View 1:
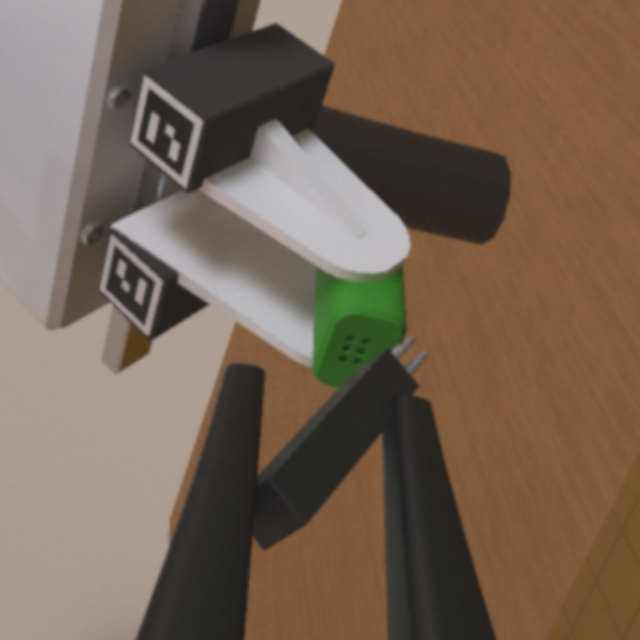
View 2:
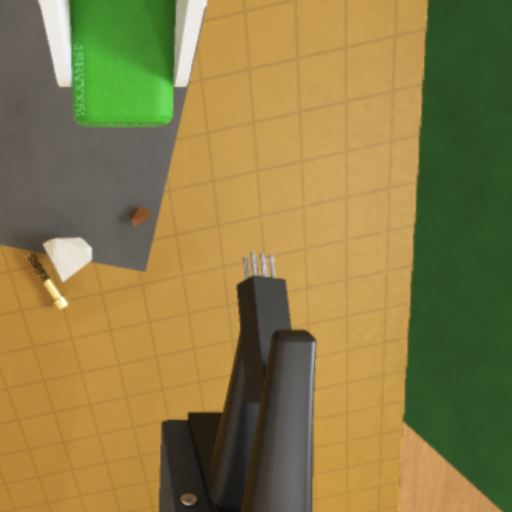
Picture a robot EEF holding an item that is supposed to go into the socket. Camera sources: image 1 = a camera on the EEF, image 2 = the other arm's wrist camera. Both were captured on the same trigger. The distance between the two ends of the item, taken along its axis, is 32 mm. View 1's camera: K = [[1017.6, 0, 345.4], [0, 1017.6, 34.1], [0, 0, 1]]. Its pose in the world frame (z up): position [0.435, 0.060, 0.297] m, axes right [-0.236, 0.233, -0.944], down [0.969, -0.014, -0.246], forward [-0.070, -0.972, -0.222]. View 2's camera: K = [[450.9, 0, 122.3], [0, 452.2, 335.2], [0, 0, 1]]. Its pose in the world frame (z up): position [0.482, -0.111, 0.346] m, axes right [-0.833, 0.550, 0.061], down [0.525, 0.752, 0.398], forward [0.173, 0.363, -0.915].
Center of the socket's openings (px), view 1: x=354, y=350
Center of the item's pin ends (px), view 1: x=406, y=355
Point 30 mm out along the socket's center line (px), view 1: x=355, y=511
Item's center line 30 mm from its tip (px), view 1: x=278, y=501
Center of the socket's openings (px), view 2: x=126, y=123
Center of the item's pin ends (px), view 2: x=257, y=256
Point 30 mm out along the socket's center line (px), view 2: x=125, y=268
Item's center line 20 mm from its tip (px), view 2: x=267, y=343
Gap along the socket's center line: 0.027 m
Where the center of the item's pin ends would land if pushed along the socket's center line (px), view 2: x=271, y=123
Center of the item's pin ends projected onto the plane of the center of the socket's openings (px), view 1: x=397, y=220
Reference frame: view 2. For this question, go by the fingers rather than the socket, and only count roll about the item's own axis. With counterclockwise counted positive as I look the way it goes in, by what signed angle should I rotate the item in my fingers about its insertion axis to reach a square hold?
23°
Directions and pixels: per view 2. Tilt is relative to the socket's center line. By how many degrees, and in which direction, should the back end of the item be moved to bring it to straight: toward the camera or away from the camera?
32°, away from the camera
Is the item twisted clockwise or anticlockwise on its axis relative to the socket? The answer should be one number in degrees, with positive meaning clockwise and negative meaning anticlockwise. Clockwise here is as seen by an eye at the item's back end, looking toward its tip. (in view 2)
22
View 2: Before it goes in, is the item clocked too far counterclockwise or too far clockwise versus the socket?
clockwise
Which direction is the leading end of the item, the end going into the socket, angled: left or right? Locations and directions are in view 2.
left
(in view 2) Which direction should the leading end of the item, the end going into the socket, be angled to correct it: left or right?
right
